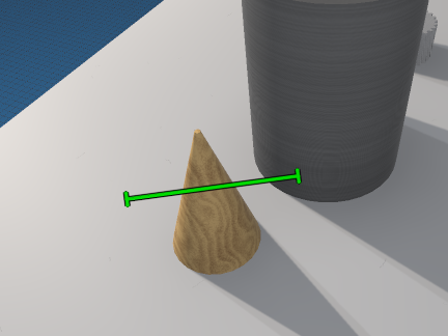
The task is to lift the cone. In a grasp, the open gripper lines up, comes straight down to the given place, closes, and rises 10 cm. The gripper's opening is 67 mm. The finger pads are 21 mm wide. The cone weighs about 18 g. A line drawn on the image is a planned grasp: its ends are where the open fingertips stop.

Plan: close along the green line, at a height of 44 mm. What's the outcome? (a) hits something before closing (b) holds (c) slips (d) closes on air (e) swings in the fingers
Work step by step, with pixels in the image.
Open fingertips: (126, 199) and (298, 176)
Way in: clear.
The fingers overlap it by 21 mm from their tips.
Width at the pads: 14 mm
Once gripped, the pads press on it about 15° from head-on.
Weight: about 18 g
Center of mass: (212, 213), 3 mm horizontally from the middle of where it's gripped
The pads can hold that.
Answer: b
